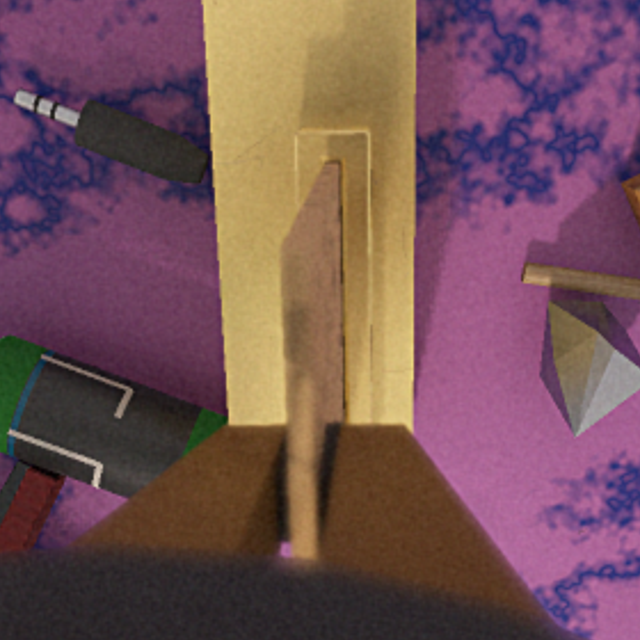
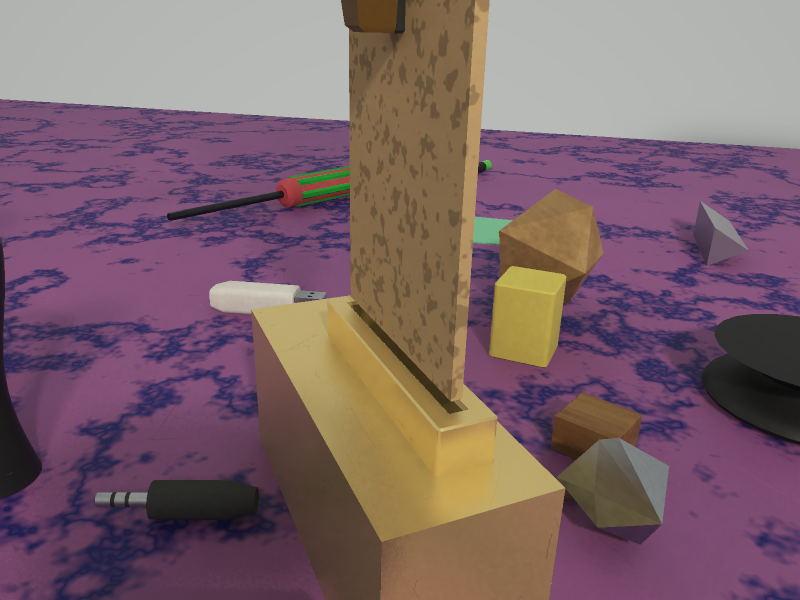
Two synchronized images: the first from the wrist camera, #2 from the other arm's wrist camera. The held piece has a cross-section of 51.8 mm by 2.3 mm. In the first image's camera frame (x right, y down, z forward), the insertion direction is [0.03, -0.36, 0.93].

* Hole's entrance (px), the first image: (335, 324)
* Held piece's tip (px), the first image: (335, 327)
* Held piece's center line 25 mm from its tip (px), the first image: (328, 369)
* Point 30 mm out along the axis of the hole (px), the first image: (328, 376)
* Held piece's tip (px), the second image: (397, 340)
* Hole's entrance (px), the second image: (397, 347)
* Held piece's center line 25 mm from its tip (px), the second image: (400, 224)
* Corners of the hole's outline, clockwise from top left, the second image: (349, 302), (360, 301), (463, 408), (450, 411)
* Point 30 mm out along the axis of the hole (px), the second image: (401, 207)
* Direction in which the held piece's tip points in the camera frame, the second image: [-0.02, 0.92, 0.39]
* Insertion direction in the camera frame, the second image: [-0.02, 0.92, 0.39]
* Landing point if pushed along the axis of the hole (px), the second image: (397, 347)
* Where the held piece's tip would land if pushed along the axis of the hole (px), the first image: (335, 324)
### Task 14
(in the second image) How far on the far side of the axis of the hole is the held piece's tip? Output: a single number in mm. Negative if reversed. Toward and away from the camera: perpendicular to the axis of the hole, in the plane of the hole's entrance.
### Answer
0.0
